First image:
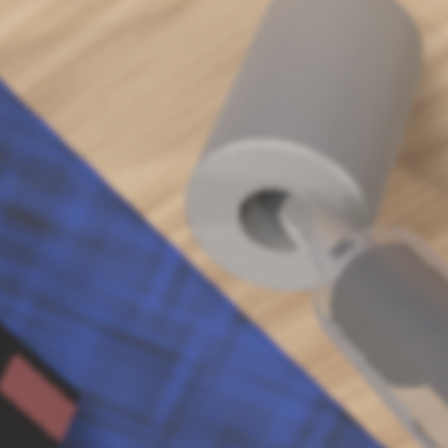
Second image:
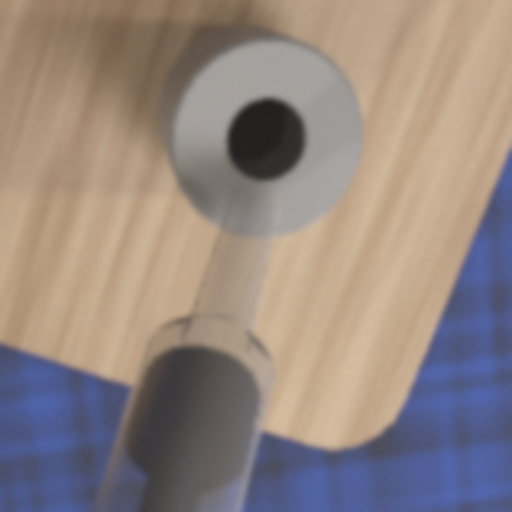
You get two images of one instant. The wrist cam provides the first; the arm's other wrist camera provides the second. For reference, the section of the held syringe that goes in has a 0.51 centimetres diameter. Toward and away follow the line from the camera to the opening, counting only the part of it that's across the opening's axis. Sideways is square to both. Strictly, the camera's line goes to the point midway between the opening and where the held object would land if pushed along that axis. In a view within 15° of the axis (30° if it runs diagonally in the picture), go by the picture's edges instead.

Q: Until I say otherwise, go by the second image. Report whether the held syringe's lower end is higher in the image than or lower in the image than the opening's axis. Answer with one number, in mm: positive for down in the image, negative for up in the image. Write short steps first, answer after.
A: Tip at (256, 202), opening at (266, 139)
Gap along the axis ≈ 3.0 mm
Pushed straight in, it lands at (252, 197)
Its miss has a component of 57.4 px down in the image
Scale that way ≈ 12.81 px/mm
Offset = 57.4 / 12.81 = 4.5 mm
=> 4.5
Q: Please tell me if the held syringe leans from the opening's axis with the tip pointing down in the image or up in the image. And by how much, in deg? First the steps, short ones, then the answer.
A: Tip at (256, 202)
30 mm back along its center line: (179, 468)
If it were straight, that would be at (296, 261)
The difference has a component of 223.3 px down in the image
At about 14.79 px/mm, that's 223.3 / 14.79 = 15.1 mm
Its rear end leans asin(15.1 / 30) = 30° that way, so its tip points up in the image
=> Up, 30 degrees
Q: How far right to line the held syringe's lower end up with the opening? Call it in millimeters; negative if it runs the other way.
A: 0.9
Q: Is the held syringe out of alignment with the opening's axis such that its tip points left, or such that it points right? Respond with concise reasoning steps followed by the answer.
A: Tip at (256, 202)
30 mm back along its center line: (179, 468)
If it were straight, that would be at (296, 261)
The difference has a component of 101.5 px left
At about 14.89 px/mm, that's 101.5 / 14.89 = 6.8 mm
Its rear end leans asin(6.8 / 30) = 13° that way, so its tip points right
=> Right
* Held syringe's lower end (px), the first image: (305, 213)
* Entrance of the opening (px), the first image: (277, 220)
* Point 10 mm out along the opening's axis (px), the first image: (249, 294)
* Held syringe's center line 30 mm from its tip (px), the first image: (425, 338)
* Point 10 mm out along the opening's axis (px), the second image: (278, 152)
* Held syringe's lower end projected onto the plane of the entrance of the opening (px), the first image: (312, 191)
